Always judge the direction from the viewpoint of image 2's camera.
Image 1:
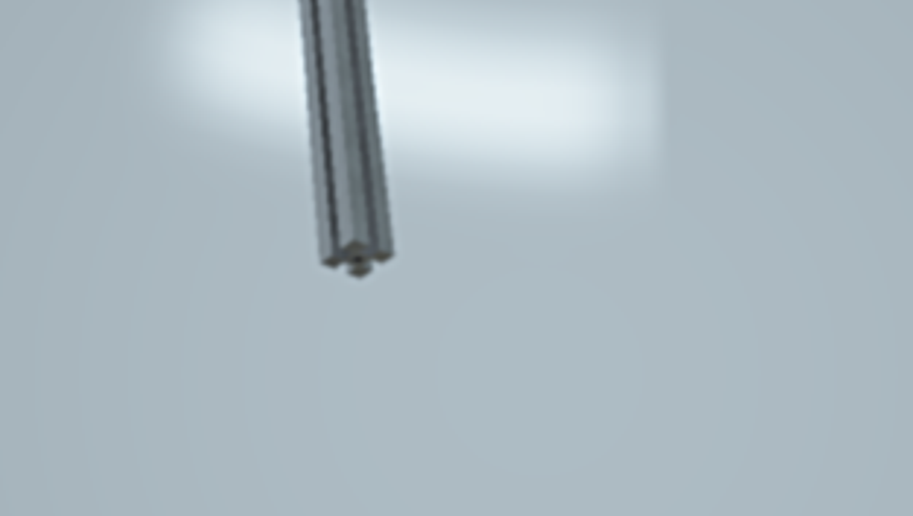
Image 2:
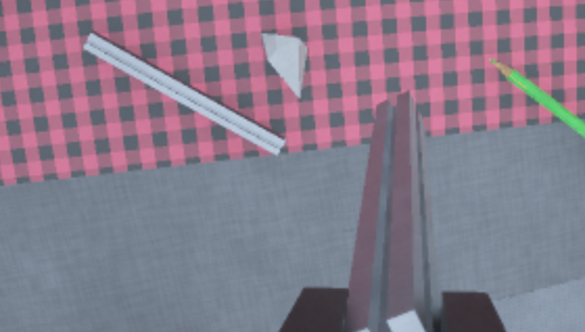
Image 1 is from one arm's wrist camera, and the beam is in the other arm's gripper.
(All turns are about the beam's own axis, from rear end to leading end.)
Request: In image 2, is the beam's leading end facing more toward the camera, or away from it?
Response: Away

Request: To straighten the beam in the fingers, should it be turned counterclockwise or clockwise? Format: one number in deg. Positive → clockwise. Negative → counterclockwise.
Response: 26
